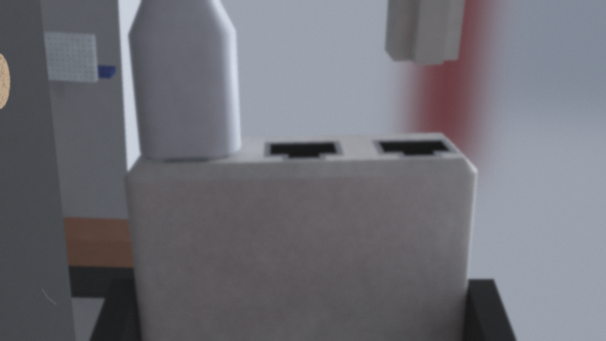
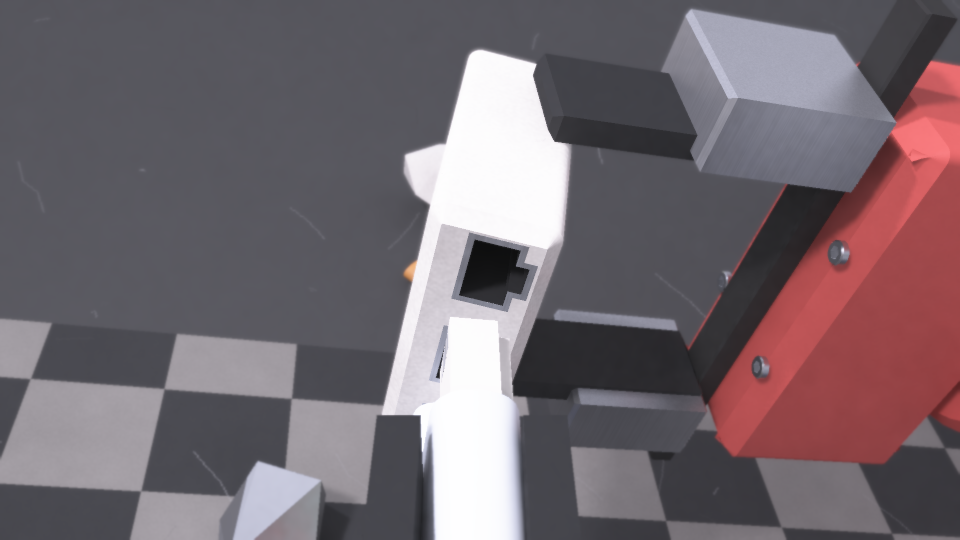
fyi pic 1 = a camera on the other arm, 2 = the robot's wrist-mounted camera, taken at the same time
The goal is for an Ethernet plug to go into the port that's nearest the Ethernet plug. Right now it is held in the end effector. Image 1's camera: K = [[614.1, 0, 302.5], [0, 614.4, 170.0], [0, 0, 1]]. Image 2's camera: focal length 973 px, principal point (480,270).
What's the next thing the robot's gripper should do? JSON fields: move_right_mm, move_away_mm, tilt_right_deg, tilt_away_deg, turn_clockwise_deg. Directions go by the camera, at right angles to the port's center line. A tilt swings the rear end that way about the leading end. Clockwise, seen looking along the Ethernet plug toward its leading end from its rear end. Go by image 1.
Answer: {"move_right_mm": -0.4, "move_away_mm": -1.4, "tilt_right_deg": -2, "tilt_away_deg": 8, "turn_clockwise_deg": 4}
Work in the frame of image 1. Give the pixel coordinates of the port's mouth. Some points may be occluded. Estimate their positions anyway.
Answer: (413,146)
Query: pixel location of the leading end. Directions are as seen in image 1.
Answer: (420,55)
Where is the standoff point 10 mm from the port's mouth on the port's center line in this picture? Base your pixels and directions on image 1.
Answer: (416,93)
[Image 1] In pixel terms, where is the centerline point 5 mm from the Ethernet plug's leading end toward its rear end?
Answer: (422,27)
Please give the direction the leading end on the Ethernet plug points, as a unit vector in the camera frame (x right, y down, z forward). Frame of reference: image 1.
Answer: [0.00, 0.89, 0.46]
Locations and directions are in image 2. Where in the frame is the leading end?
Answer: (468,345)
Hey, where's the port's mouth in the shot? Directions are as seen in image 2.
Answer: (489,273)
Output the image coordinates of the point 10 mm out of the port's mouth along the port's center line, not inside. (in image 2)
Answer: (481,318)
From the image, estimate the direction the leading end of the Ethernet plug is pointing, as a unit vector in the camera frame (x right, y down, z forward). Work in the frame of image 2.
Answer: [-0.02, -0.69, 0.73]
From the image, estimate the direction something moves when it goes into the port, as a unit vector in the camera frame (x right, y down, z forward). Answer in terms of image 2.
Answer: [0.12, -0.66, 0.74]
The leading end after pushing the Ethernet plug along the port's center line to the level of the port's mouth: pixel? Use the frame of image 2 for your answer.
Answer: (482,268)
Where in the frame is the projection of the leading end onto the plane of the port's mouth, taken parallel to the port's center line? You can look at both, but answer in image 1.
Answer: (415,144)
